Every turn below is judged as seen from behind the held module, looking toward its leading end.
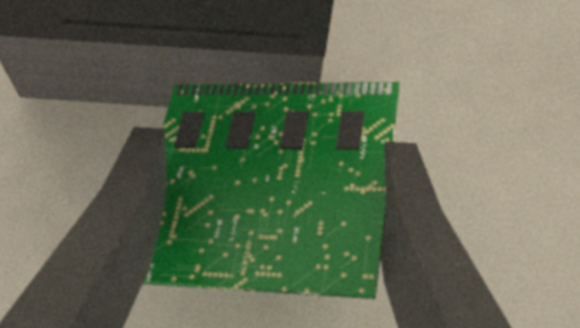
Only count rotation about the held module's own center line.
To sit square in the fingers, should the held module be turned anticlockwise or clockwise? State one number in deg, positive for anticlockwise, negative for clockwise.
-14.8
